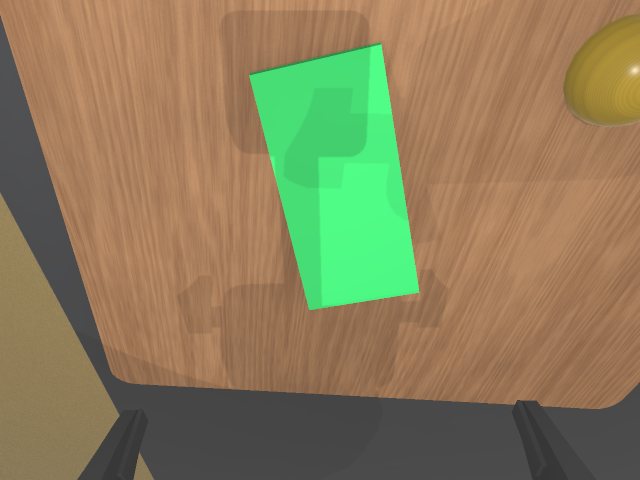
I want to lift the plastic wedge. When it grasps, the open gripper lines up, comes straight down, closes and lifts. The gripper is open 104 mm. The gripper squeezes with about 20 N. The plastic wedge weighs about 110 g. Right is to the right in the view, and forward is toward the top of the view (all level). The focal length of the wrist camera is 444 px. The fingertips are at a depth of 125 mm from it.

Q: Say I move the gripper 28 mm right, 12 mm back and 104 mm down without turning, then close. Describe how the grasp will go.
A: It's held firmly, and lifts cleanly.

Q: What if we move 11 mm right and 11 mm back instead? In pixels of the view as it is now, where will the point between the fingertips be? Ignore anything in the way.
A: (364, 429)

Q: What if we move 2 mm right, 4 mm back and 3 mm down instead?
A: (337, 405)

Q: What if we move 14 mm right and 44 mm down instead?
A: (365, 295)

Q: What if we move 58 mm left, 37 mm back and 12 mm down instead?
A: (162, 437)

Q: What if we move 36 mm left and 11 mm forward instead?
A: (194, 388)

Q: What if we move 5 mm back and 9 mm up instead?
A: (329, 449)

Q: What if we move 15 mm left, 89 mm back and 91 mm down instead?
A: (296, 344)

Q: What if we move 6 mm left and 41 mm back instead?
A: (310, 475)
